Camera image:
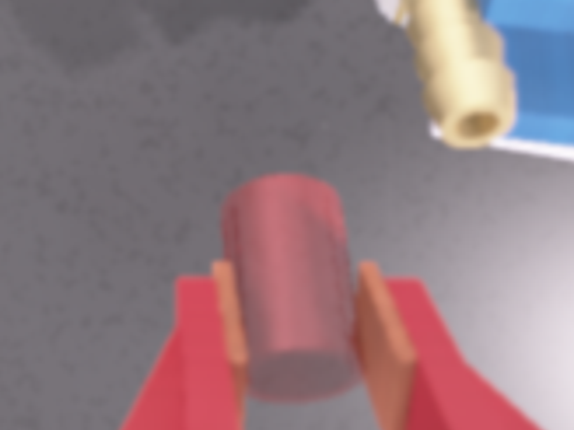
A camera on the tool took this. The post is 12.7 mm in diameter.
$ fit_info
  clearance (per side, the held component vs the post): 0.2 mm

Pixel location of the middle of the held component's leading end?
(280, 207)
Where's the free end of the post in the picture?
(476, 125)
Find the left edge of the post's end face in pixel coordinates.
(440, 132)
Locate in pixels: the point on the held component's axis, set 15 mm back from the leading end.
(290, 302)
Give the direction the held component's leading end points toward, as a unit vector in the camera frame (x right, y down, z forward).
[0.00, -0.81, 0.59]
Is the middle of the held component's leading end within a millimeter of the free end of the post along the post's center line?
No
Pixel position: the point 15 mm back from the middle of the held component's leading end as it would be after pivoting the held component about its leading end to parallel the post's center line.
(290, 302)
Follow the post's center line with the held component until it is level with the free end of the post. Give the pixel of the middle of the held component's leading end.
(274, 153)
